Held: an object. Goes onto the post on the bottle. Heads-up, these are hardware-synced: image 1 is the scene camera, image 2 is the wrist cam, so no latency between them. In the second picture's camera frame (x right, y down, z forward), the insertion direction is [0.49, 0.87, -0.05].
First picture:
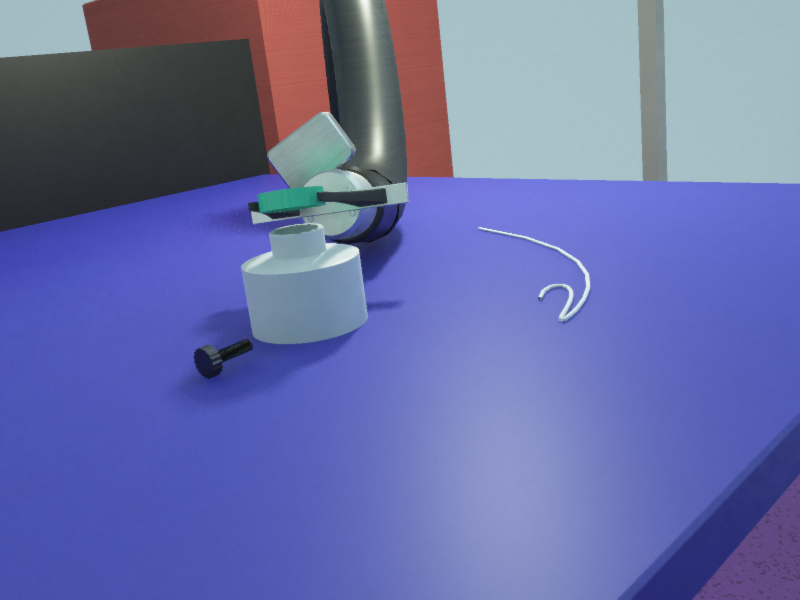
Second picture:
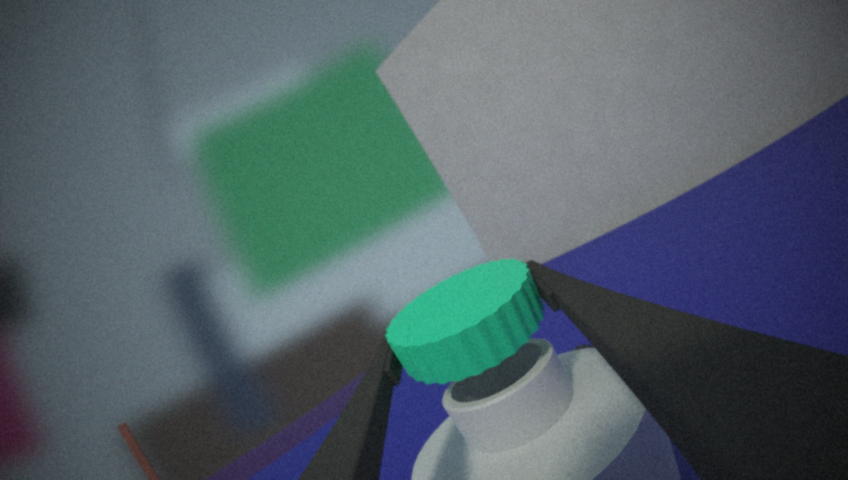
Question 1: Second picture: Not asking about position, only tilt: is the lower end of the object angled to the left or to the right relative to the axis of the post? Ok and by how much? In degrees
left, 1.6 deg
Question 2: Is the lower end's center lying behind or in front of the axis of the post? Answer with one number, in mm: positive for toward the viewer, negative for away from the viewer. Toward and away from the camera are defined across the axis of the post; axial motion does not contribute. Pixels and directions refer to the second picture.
0.1
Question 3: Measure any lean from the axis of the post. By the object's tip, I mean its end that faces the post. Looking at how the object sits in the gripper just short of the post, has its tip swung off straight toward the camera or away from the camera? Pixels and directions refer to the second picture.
Its tip has swung 11.6° away from the camera.
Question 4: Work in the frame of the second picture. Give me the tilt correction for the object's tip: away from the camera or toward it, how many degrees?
Toward the camera, 11.6°
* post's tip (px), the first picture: [296, 229]
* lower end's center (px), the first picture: [293, 208]
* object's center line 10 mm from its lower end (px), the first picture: [290, 193]
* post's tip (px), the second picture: [495, 371]
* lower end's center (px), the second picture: [473, 332]
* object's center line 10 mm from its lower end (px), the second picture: [457, 304]
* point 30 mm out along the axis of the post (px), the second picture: [445, 284]
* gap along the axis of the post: 13.8 mm
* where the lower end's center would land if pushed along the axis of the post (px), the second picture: [495, 371]
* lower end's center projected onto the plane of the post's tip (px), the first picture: [296, 229]
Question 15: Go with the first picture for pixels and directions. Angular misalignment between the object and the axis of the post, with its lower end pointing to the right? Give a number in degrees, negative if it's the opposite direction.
-0.5
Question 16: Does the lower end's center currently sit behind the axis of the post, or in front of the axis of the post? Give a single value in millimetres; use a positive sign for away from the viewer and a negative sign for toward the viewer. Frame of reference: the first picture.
0.1
